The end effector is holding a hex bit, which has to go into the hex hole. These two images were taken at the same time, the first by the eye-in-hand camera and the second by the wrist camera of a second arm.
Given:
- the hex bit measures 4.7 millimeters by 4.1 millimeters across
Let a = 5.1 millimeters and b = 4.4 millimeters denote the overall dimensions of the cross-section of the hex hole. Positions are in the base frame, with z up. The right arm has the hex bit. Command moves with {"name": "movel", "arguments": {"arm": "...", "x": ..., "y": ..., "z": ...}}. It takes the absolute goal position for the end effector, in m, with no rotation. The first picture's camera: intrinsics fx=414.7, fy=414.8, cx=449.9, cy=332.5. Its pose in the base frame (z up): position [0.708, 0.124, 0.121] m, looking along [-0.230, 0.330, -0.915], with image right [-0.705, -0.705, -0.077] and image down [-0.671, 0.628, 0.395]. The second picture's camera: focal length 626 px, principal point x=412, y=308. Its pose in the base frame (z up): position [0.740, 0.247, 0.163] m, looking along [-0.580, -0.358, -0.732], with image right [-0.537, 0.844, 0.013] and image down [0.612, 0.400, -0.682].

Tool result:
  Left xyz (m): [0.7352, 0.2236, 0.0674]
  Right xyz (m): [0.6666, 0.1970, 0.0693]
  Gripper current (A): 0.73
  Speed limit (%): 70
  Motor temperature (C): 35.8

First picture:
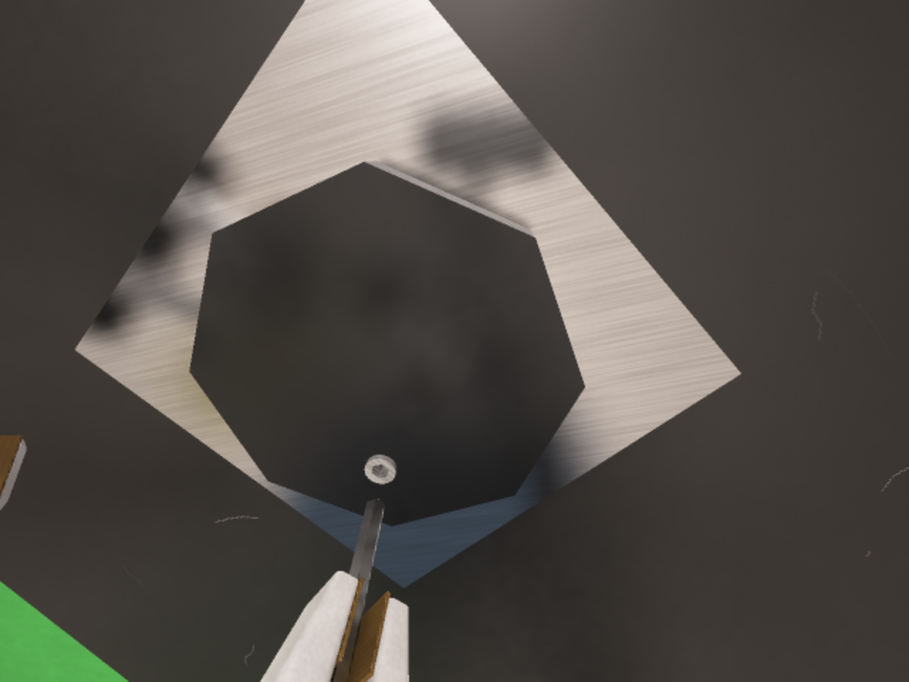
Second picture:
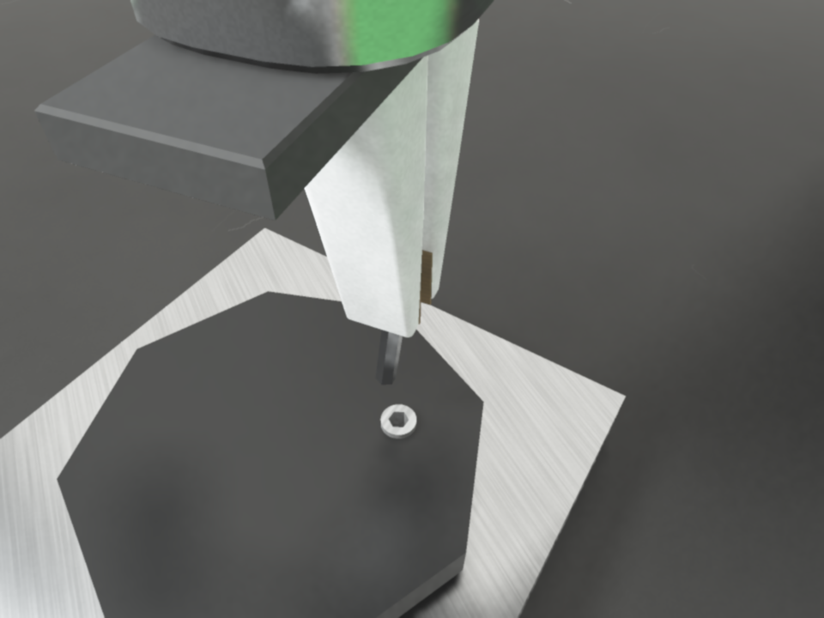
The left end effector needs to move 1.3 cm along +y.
{"name": "movel", "arguments": {"arm": "left", "x": 0.7352, "y": 0.2366, "z": 0.0674}}
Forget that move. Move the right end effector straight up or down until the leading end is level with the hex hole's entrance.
{"name": "movel", "arguments": {"arm": "right", "x": 0.6666, "y": 0.1970, "z": 0.0553}}
